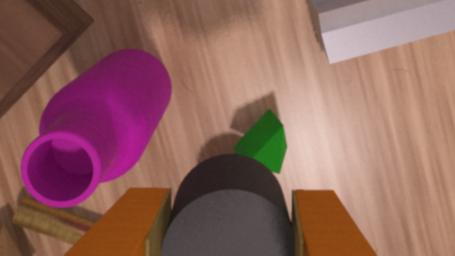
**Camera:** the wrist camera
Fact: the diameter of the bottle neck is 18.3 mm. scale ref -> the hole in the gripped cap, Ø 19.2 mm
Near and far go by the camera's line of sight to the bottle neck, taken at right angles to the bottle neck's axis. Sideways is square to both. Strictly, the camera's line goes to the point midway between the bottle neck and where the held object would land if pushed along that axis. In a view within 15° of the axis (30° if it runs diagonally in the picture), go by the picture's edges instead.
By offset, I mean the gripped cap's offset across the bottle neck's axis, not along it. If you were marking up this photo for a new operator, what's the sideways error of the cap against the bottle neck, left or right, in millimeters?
Right, 37 mm

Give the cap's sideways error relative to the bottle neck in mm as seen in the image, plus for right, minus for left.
+37 mm

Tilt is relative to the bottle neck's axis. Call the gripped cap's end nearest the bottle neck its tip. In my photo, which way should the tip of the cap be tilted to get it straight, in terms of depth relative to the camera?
Toward the camera

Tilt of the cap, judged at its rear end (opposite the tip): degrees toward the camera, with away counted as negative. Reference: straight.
5°

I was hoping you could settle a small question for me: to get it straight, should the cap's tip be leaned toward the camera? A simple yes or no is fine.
Yes
